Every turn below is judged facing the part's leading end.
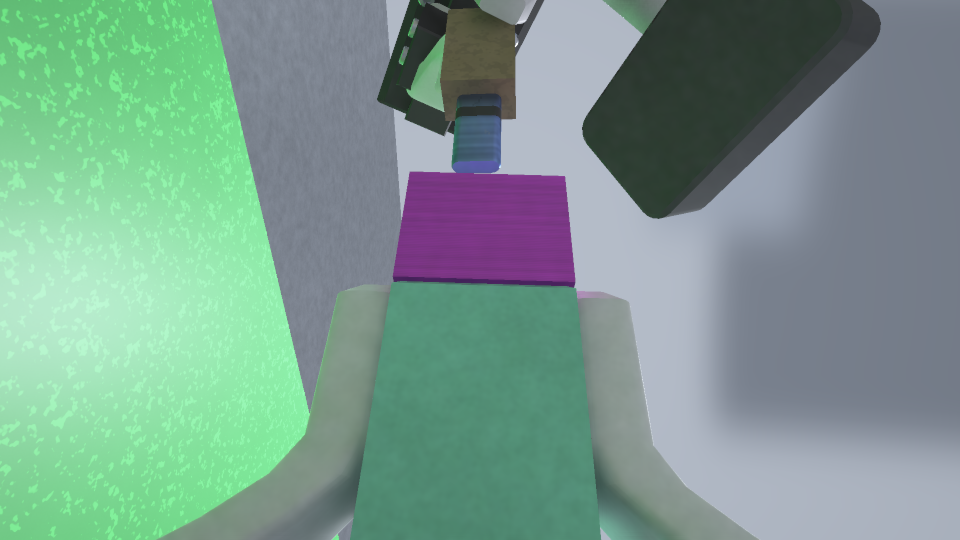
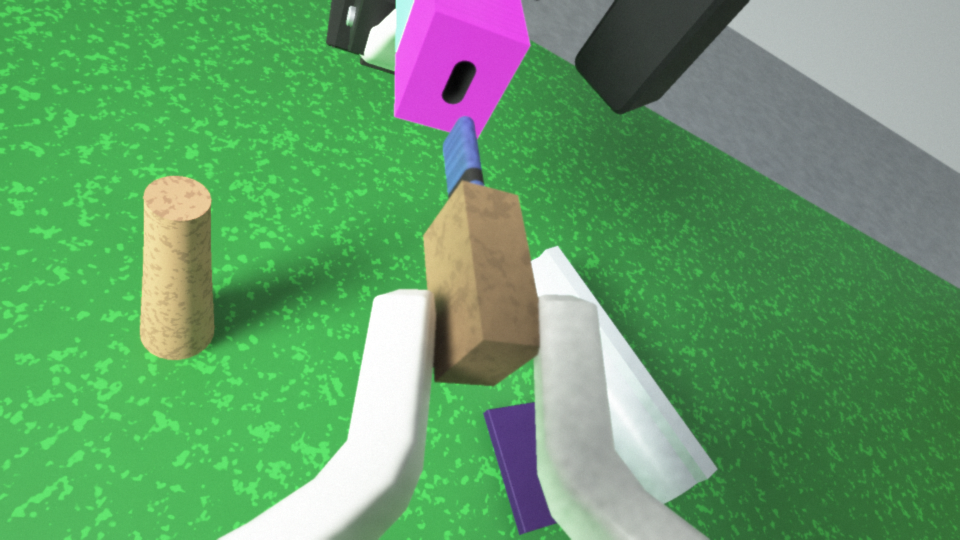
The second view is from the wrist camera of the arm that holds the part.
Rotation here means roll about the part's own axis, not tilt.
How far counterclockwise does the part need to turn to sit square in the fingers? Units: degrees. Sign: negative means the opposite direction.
-28
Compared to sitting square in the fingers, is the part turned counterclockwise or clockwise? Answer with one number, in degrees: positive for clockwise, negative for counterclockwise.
-28
